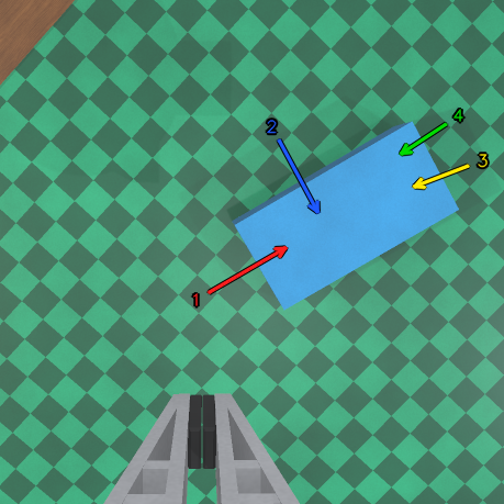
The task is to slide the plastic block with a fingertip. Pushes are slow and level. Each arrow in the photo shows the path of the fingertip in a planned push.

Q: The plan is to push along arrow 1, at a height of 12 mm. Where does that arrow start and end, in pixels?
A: From (209, 292) to (285, 248)

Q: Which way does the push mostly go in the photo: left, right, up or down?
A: right

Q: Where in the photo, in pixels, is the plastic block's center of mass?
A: (340, 215)

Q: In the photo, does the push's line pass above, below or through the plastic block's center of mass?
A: Through it

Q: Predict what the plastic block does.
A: It slides along with almost no turn.
